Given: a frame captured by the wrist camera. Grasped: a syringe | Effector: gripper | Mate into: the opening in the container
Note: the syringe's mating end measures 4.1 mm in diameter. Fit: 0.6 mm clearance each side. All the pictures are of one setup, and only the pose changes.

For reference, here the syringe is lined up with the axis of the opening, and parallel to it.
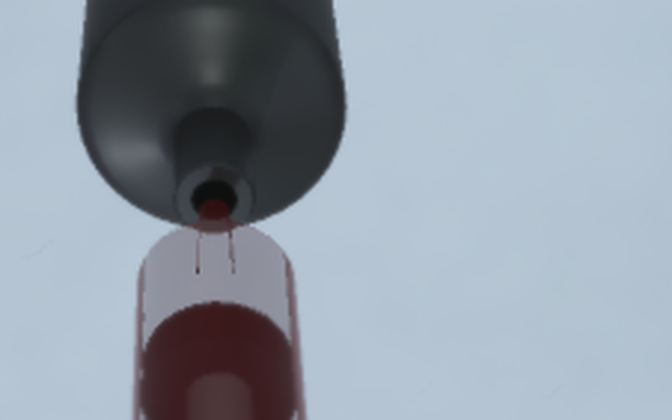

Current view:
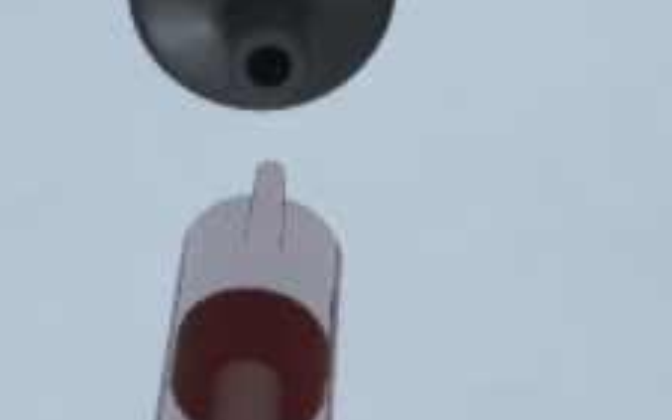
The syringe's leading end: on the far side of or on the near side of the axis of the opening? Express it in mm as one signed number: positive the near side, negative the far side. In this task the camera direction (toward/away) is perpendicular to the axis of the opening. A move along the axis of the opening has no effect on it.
-6.6

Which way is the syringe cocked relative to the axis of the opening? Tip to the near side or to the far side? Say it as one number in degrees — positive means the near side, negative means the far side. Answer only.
5

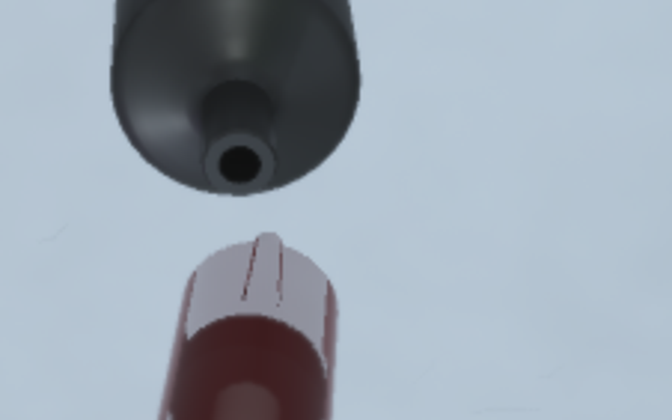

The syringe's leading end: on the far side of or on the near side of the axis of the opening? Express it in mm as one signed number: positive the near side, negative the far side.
1.2

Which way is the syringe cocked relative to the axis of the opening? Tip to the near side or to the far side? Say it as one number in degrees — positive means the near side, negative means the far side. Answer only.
-5

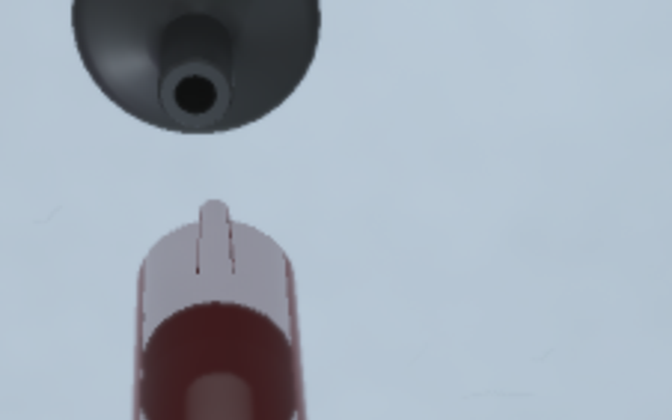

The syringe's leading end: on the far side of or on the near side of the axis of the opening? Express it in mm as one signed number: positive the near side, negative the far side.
-0.5

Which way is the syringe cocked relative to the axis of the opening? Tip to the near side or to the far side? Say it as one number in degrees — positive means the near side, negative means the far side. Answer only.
0

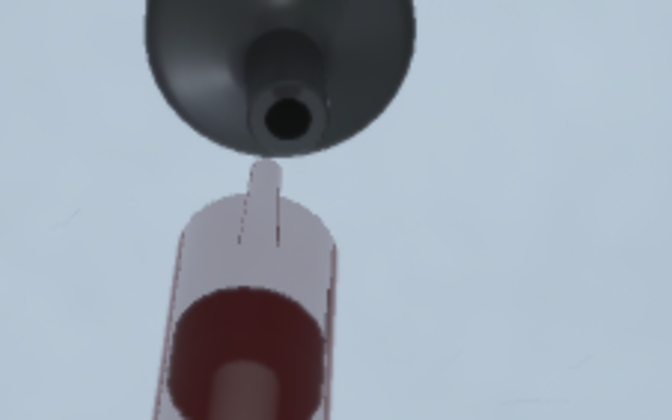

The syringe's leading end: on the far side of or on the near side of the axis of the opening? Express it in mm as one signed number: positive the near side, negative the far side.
-2.1

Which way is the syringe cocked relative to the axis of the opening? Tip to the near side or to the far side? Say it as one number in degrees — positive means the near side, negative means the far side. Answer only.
6

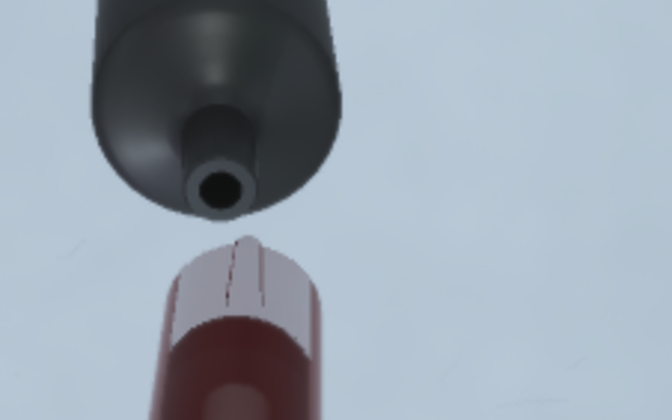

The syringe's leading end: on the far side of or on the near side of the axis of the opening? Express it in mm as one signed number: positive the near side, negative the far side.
2.8

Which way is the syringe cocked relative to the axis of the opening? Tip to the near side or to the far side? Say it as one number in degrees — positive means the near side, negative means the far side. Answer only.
-5

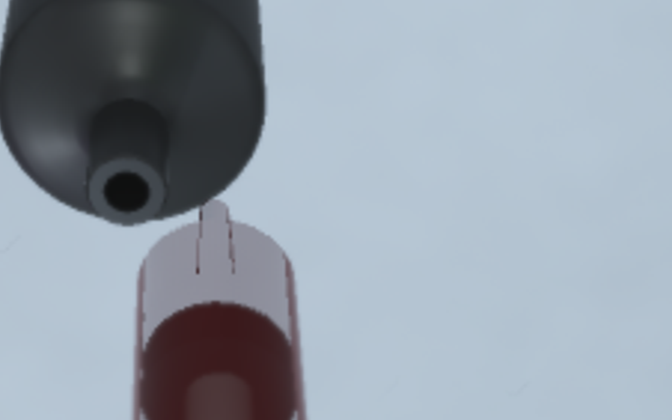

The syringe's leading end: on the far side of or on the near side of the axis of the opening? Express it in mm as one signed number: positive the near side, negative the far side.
-0.2

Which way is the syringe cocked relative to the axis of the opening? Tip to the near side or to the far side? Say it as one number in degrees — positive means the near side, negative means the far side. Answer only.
0

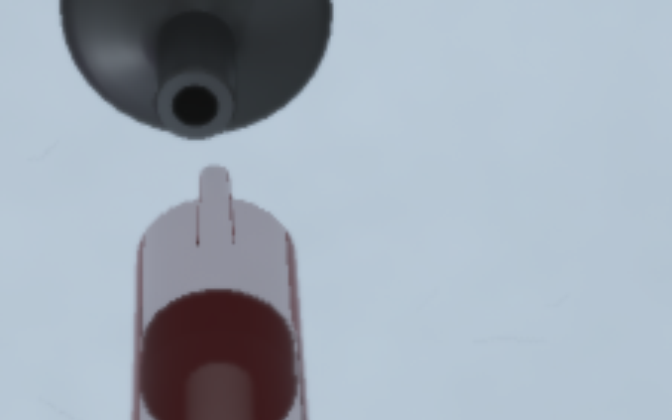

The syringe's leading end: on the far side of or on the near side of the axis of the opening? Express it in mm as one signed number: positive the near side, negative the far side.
-3.6

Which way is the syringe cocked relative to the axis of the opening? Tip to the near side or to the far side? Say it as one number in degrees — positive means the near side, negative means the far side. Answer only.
2
